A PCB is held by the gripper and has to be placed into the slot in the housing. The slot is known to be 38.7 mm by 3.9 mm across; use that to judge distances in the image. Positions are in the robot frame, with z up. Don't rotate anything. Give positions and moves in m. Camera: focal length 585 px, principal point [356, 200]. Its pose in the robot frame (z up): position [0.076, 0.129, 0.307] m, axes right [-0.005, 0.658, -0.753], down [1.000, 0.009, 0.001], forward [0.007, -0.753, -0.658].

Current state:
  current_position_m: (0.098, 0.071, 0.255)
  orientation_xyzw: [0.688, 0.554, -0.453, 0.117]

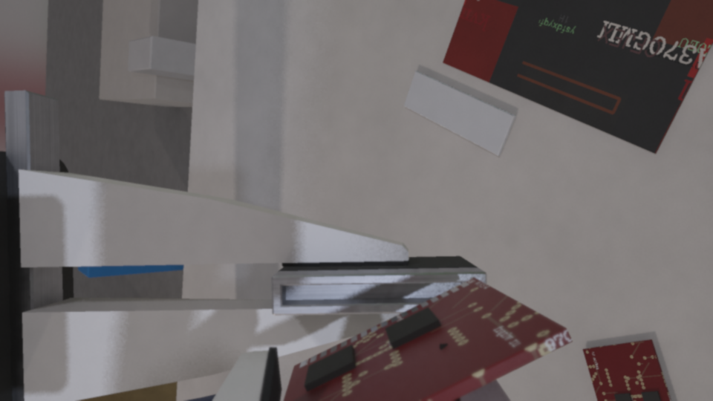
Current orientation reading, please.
[0.688, 0.554, -0.453, 0.117]
